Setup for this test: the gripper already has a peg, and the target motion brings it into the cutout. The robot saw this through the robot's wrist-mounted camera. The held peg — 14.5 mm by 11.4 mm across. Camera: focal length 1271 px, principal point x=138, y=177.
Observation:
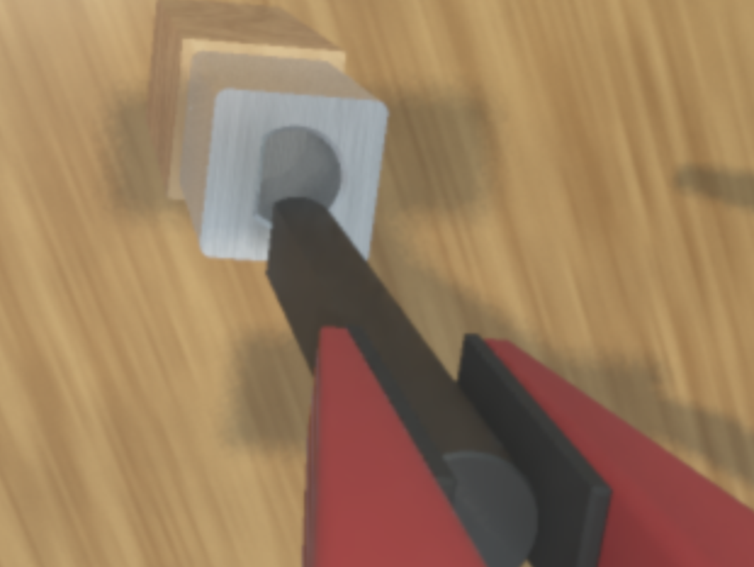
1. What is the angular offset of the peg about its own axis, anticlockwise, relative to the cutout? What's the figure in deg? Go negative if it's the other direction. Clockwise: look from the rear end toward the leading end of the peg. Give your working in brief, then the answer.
Across its leading end, its midline runs from x=259, y=237 to x=329, y=242
Matched to the cutout, that would run from x=259, y=237 to x=329, y=242
So it's rolled about 0°
Answer: 0

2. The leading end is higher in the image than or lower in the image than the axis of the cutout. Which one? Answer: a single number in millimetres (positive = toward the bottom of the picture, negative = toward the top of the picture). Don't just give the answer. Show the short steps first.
Leading end at x=294, y=239, cutout at x=293, y=179
Gap along the axis ≈ 8.2 mm
Pushed straight in, it lands at x=286, y=225
Its miss has a component of 46.0 px toward the bottom of the picture
Scale that way ≈ 5.84 px/mm
Offset = 46.0 / 5.84 = 7.9 mm
Answer: 7.9
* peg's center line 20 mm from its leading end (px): x=317, y=278
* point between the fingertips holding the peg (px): x=404, y=382
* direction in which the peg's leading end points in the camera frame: [-0.05, -0.24, 0.97]
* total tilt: 0°
